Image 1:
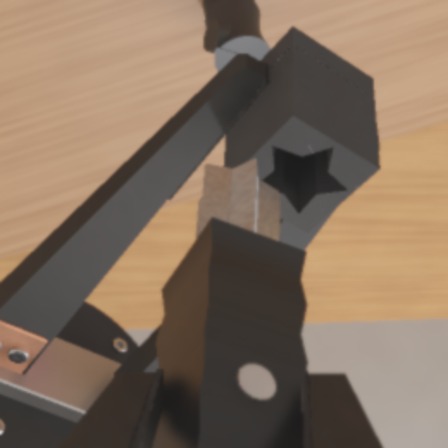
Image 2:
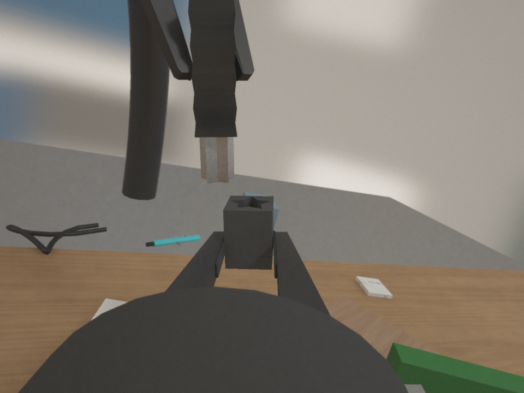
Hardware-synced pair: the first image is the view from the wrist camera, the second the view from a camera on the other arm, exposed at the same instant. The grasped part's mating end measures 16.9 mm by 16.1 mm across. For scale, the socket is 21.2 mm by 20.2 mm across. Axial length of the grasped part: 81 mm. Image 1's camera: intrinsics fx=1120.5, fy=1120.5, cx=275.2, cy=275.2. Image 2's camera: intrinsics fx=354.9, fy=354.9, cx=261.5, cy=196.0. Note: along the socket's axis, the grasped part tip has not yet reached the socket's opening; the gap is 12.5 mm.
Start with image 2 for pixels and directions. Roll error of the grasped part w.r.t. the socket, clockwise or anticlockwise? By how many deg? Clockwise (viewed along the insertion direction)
Anticlockwise, 10°

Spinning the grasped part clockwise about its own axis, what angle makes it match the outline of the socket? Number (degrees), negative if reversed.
10

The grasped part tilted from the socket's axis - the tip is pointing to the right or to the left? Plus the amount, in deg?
0°

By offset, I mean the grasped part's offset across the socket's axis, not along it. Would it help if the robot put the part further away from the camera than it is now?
No

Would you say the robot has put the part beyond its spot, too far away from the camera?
Yes

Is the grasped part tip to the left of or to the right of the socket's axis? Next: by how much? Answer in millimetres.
Left, 16.1 mm

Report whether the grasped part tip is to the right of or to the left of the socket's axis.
Left

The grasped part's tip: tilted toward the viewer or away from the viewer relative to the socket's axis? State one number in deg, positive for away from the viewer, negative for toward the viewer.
1
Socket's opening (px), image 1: [300, 177]
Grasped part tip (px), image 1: [236, 185]
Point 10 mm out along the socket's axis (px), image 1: [301, 209]
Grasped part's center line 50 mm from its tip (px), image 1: [227, 387]
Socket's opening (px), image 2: [249, 202]
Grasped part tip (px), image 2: [217, 179]
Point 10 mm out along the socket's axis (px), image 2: [249, 184]
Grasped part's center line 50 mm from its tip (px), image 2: [214, 75]
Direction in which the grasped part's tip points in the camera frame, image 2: [-0.01, 0.95, 0.31]
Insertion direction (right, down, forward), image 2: [0.00, 0.96, 0.29]
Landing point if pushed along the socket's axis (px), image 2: [218, 202]
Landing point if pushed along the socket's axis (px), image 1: [238, 144]

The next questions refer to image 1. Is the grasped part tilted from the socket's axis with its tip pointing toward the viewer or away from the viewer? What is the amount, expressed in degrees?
Toward, 1°

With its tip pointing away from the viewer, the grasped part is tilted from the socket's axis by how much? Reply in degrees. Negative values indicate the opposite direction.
-1
